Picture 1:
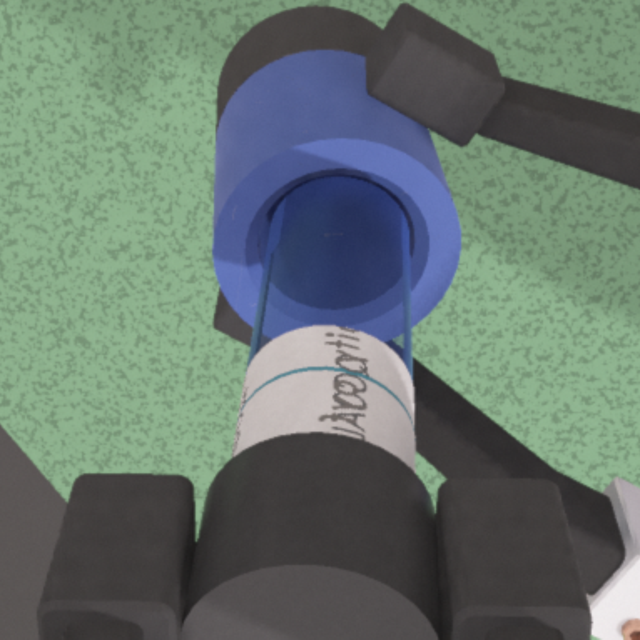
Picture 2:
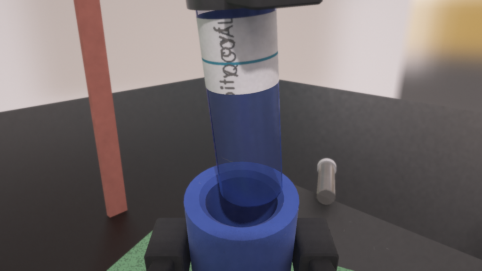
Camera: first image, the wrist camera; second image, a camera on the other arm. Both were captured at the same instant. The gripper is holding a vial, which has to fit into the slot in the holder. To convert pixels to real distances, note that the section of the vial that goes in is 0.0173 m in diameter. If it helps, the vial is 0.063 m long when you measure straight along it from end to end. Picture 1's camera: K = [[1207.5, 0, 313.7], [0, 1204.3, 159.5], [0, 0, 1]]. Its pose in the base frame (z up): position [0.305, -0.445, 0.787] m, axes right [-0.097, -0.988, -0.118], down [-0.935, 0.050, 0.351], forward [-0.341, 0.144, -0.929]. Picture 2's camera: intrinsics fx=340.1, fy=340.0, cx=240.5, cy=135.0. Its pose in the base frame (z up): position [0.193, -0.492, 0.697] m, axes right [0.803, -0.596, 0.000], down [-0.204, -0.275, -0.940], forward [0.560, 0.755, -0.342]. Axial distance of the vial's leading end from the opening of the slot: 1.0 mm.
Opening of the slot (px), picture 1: (337, 250)
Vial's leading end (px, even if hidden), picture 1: (339, 233)
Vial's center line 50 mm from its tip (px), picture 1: (318, 532)
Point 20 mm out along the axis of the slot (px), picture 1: (351, 342)
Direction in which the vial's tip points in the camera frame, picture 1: [0.06, -0.48, 0.88]
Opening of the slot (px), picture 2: (241, 195)
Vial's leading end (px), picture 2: (251, 189)
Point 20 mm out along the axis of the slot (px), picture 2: (241, 133)
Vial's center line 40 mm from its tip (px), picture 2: (238, 44)
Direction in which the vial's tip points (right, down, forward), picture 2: [0.08, 0.89, 0.45]
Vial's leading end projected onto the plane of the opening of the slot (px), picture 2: (251, 191)
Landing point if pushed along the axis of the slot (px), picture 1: (339, 229)
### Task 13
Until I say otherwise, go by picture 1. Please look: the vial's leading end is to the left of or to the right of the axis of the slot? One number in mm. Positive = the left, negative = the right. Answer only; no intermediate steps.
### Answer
-1
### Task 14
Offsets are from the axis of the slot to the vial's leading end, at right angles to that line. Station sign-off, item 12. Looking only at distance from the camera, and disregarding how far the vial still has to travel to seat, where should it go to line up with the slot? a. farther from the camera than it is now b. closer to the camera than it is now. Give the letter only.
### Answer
a
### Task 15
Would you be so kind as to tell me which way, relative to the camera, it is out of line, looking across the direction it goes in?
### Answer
Toward the camera
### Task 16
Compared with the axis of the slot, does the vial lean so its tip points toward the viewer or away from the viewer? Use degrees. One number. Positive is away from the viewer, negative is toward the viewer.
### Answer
-1
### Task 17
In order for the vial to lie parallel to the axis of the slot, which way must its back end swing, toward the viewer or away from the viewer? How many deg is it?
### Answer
Toward, 1°
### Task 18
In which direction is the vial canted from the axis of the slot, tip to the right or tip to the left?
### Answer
Right
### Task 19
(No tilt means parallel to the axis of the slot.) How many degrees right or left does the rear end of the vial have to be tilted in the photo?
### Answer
7° right.
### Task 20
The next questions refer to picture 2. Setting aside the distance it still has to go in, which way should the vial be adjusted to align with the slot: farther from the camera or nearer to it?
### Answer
Nearer
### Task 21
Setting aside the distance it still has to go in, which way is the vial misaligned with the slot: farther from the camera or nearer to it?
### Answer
Farther
